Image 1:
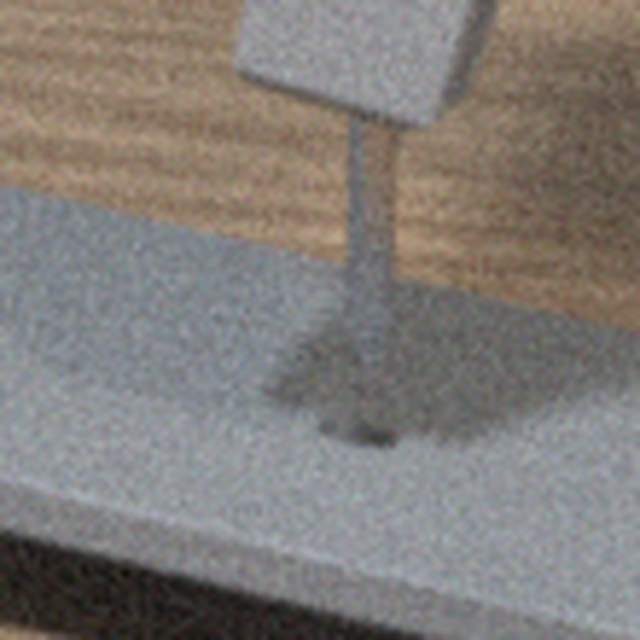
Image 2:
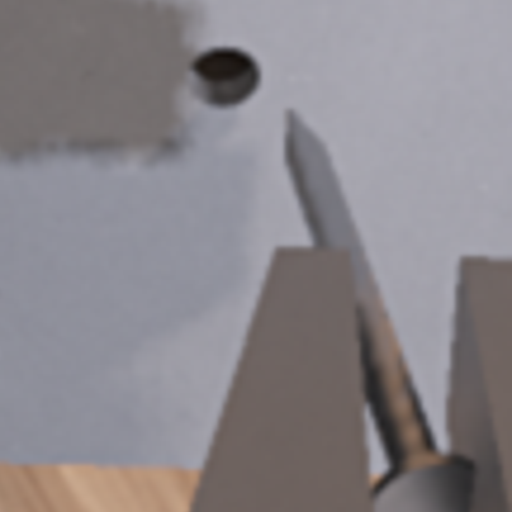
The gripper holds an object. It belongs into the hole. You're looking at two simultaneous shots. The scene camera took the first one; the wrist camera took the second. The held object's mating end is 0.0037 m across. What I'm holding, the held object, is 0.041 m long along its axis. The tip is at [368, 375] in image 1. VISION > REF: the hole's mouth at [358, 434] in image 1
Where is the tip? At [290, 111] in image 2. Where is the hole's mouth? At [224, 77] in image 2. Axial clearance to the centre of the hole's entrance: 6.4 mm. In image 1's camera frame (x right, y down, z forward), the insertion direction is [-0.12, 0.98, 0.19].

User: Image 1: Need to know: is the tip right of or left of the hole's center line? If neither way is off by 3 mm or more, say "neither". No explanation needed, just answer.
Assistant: neither
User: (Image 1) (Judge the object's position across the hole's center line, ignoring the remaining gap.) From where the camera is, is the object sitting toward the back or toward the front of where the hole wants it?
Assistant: front
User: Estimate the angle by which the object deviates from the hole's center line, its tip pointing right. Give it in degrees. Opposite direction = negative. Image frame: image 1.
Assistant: 7
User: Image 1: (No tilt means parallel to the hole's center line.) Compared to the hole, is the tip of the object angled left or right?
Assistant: Right.
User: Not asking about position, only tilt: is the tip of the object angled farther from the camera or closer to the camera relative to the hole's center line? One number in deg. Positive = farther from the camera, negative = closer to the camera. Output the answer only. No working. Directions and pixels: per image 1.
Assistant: 7
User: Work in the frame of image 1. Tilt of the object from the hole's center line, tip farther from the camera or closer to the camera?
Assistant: Farther
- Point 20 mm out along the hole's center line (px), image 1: [398, 191]
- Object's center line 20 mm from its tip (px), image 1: [372, 135]
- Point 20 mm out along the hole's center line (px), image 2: [244, 217]
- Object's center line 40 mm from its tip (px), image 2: [426, 494]
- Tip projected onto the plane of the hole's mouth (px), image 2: [282, 70]
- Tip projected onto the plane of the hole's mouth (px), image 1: [355, 453]
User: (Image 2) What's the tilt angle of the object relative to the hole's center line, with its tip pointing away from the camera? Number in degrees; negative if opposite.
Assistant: -8
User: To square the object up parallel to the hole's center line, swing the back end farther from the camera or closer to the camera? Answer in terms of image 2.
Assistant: Closer
